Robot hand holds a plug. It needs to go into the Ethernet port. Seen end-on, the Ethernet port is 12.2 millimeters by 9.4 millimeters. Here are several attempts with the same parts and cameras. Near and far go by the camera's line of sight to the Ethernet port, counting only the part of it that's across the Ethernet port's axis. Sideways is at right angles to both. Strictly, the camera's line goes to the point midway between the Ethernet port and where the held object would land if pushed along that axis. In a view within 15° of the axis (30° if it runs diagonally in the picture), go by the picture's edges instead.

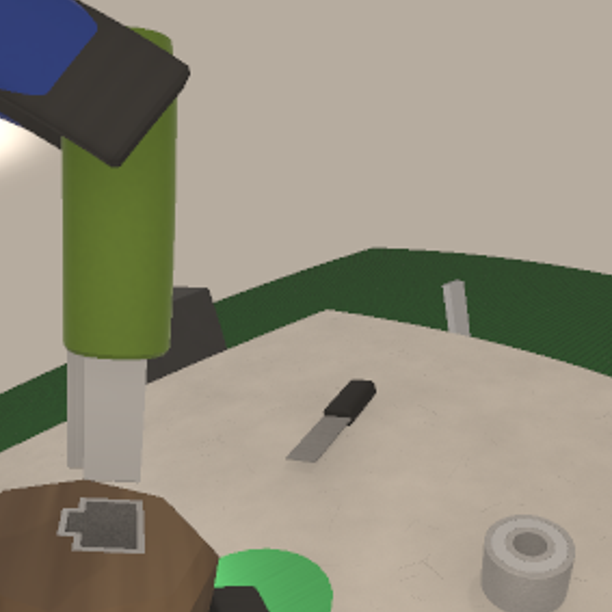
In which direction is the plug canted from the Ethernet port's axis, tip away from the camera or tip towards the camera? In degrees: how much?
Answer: 0°

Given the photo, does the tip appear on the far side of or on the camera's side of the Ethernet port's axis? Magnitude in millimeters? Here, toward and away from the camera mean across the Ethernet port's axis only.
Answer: 0.0 mm

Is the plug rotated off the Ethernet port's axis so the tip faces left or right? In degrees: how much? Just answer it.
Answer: 0°
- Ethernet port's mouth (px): (110, 523)
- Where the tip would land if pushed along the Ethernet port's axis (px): (110, 523)

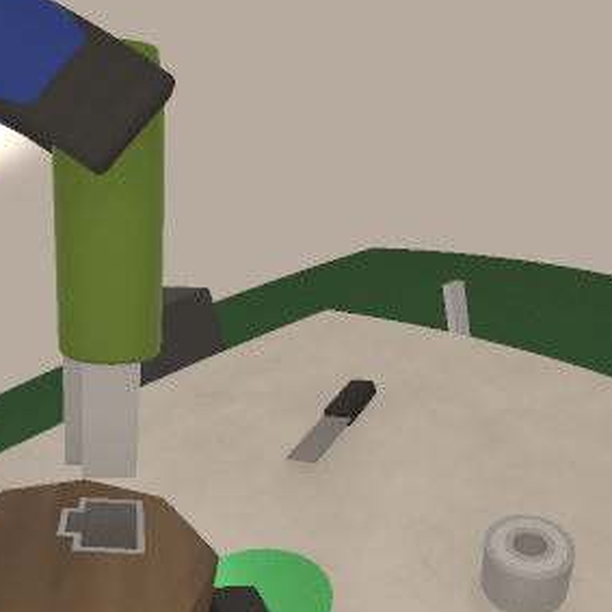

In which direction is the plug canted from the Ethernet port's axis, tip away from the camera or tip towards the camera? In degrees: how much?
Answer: 4° away

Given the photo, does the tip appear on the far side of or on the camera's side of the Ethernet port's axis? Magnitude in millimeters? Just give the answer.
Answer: 3.6 mm to the far side

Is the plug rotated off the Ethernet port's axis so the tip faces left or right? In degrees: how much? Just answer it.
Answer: 1° right
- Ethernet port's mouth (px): (110, 523)
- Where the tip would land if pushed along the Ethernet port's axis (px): (105, 510)

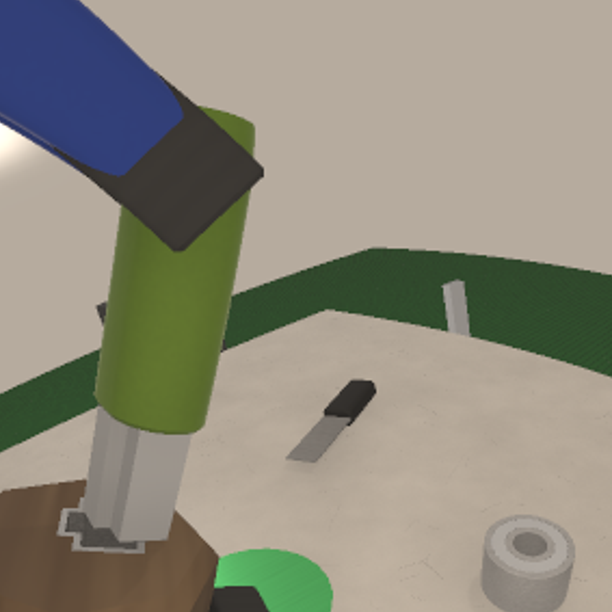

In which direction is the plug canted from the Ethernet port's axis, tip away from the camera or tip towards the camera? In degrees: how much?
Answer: 1° towards

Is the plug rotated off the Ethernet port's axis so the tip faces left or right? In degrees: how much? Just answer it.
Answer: 7° left
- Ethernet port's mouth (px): (110, 523)
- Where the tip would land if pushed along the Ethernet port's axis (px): (126, 524)

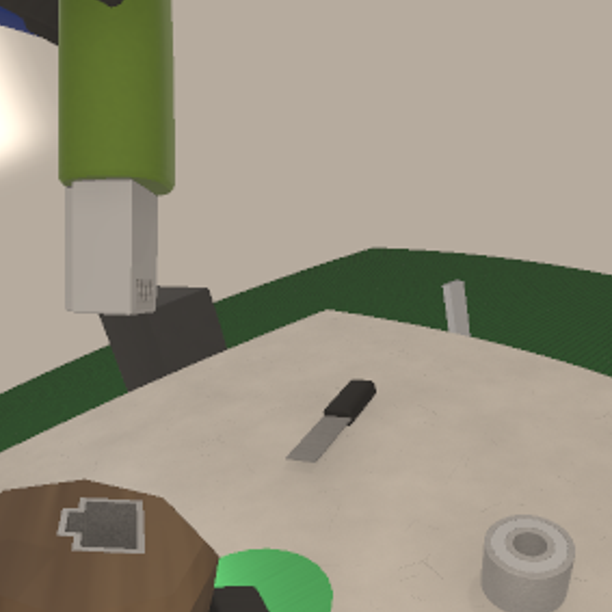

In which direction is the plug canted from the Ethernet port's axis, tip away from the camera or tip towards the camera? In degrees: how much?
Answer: 6° towards

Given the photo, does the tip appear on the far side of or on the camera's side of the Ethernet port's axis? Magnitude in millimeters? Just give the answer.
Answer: 1.6 mm to the far side
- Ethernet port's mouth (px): (110, 523)
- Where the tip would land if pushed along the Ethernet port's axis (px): (109, 517)

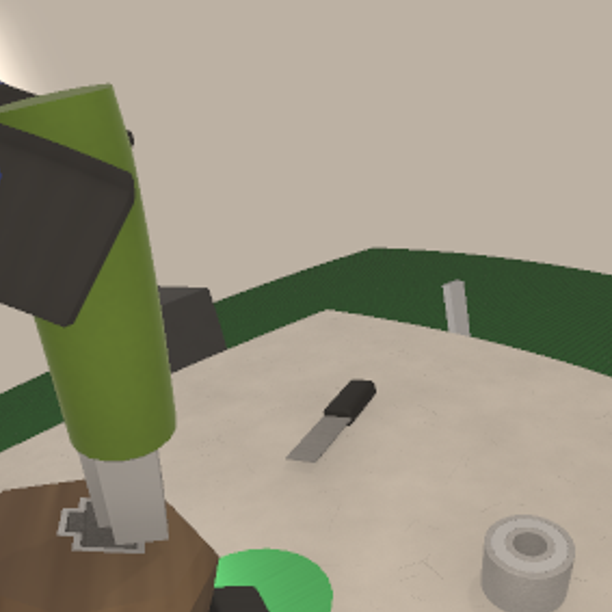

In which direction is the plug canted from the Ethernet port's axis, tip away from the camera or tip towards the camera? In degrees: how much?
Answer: 18° away

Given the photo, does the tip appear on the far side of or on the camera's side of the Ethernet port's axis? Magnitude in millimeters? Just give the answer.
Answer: 0.1 mm to the camera's side

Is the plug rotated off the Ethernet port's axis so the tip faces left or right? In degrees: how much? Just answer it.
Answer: 11° right
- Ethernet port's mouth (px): (110, 523)
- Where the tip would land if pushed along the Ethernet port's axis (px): (139, 525)

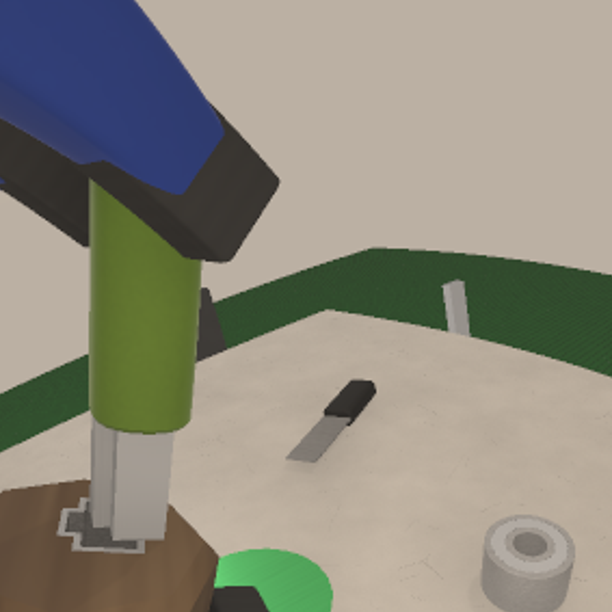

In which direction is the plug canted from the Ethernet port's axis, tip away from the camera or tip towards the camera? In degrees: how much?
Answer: 0°

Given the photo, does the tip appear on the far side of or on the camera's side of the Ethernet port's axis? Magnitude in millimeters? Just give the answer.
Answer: 1.5 mm to the far side

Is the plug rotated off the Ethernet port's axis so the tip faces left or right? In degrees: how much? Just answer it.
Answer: 0°
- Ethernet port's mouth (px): (110, 523)
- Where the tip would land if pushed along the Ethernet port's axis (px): (131, 519)

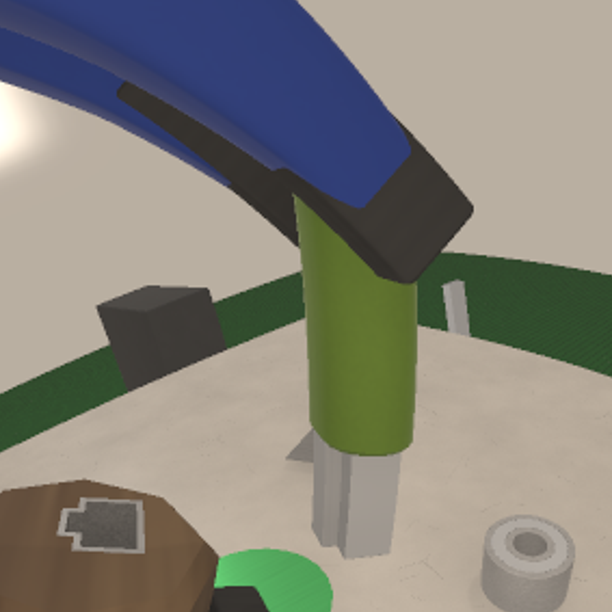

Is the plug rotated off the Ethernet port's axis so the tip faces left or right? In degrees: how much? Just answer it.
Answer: 10° right
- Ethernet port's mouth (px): (110, 523)
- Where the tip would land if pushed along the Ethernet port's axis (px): (351, 541)

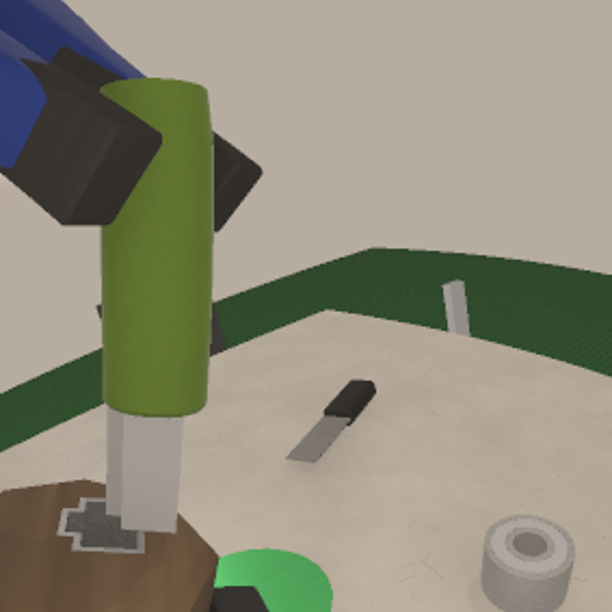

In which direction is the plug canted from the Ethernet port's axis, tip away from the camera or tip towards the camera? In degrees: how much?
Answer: 0°

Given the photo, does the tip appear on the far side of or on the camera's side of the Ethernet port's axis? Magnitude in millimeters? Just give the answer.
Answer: 0.9 mm to the camera's side

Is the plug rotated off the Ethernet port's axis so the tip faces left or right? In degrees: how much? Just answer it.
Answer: 2° right
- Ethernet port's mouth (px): (110, 523)
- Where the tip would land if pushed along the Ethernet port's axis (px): (149, 529)
